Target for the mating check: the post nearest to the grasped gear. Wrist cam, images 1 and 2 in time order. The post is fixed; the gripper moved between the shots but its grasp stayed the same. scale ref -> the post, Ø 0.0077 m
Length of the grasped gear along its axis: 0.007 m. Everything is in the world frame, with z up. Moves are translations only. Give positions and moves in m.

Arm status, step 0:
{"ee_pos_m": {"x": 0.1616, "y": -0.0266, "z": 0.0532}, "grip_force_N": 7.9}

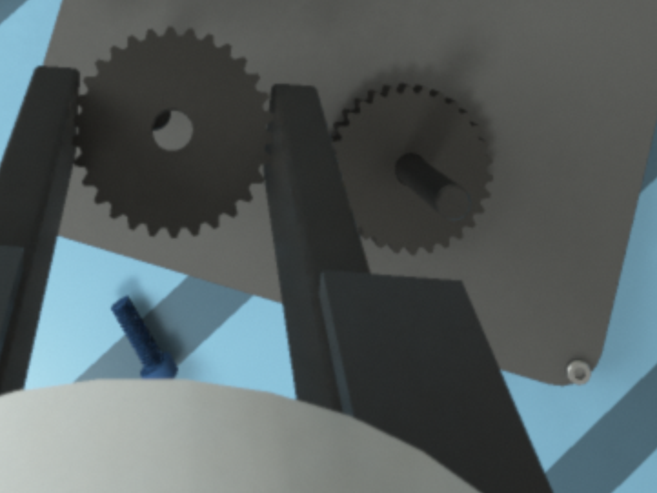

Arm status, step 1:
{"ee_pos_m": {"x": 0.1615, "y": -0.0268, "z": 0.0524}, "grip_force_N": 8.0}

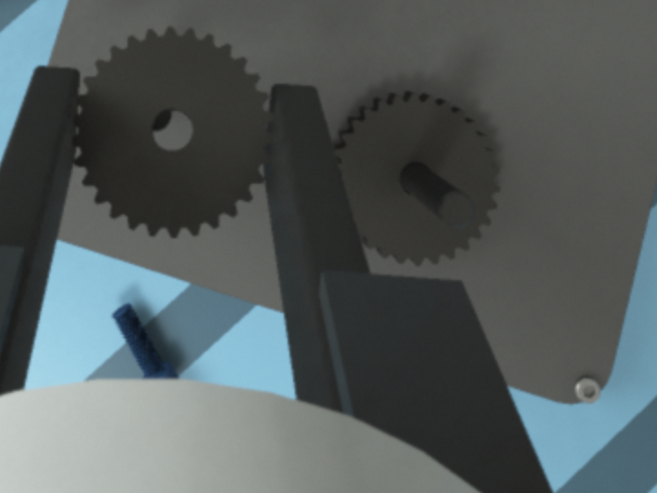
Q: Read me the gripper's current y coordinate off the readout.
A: -0.0268 m

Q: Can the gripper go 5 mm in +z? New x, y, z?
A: {"x": 0.1615, "y": -0.0268, "z": 0.0574}

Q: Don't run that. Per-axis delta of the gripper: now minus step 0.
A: {"x": -0.0001, "y": -0.0002, "z": -0.0008}
